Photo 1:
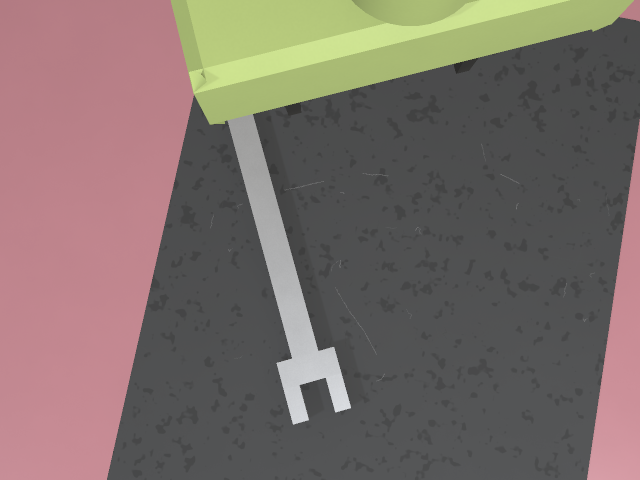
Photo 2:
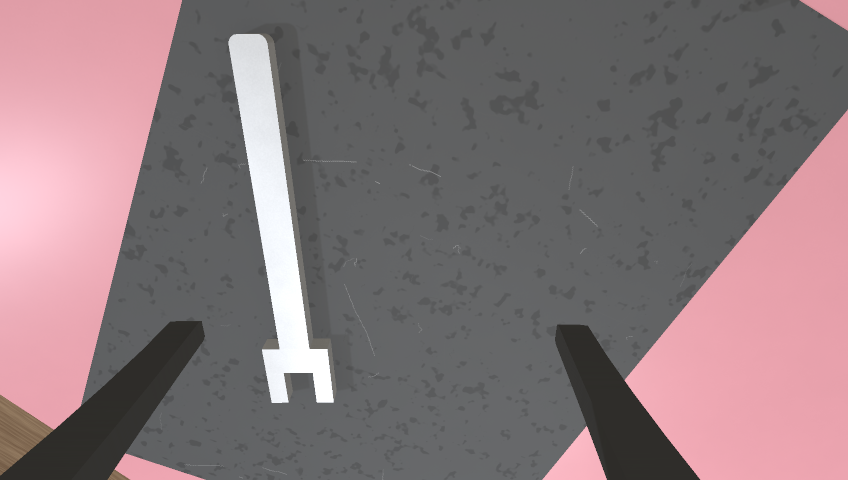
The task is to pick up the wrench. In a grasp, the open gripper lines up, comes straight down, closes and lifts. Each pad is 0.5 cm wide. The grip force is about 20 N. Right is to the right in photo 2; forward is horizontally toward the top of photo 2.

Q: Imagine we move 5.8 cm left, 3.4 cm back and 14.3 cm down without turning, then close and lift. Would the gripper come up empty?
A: No
